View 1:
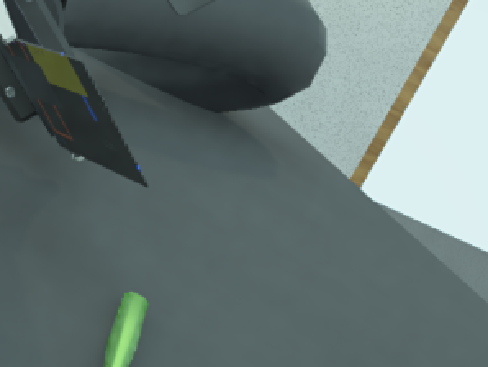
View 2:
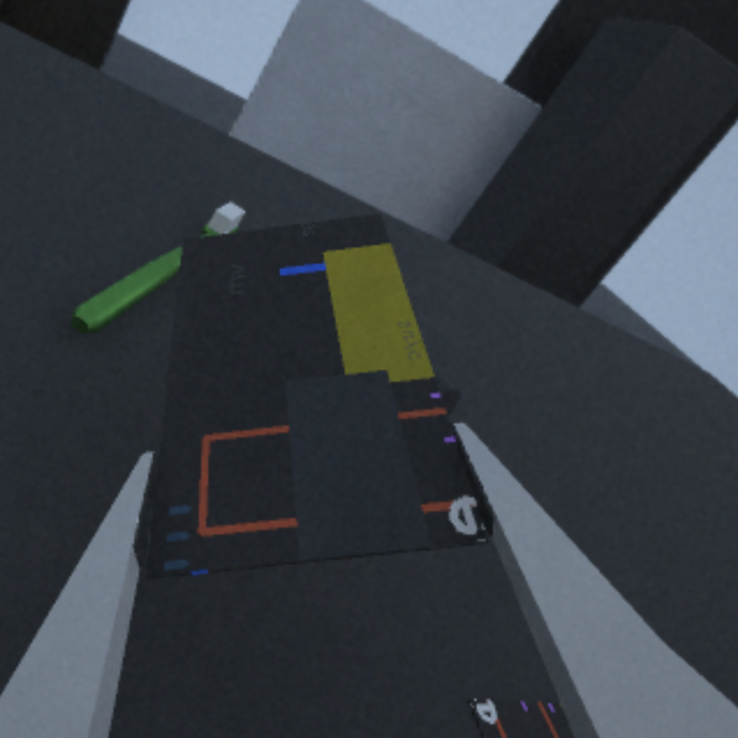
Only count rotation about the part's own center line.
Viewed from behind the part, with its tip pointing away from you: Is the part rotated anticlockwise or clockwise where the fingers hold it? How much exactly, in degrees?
2° anticlockwise
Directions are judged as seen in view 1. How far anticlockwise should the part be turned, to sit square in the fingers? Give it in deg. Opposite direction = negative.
2
